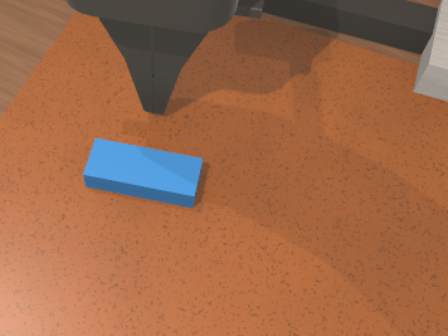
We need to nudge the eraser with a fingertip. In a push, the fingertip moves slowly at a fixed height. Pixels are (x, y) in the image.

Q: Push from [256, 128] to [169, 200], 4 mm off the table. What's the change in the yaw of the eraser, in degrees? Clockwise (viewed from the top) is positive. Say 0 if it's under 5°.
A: 42
